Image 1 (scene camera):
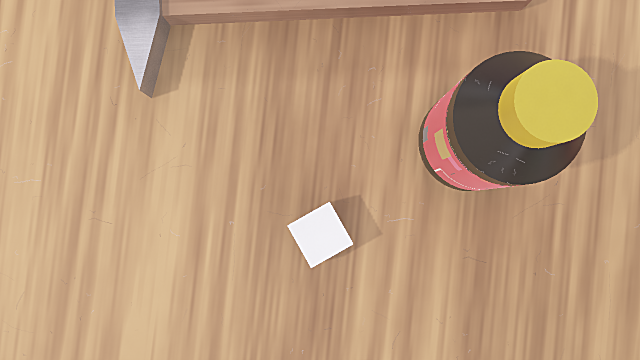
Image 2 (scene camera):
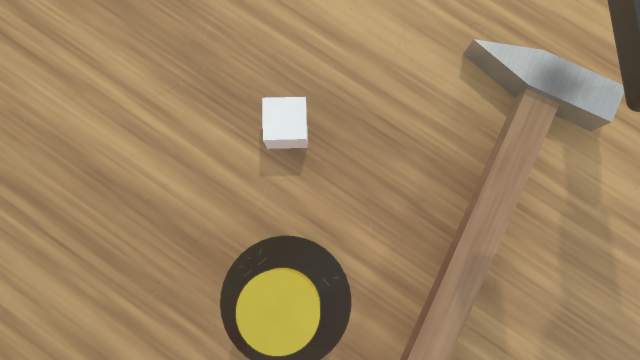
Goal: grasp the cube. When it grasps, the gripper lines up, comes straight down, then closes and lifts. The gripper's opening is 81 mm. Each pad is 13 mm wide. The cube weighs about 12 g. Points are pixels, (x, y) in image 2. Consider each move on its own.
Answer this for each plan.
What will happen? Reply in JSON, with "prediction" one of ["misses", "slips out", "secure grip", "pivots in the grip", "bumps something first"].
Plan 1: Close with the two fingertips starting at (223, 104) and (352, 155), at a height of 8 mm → {"prediction": "secure grip"}
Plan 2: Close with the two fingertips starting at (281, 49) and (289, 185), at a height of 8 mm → {"prediction": "secure grip"}
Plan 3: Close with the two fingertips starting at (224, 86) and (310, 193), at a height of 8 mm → {"prediction": "slips out"}
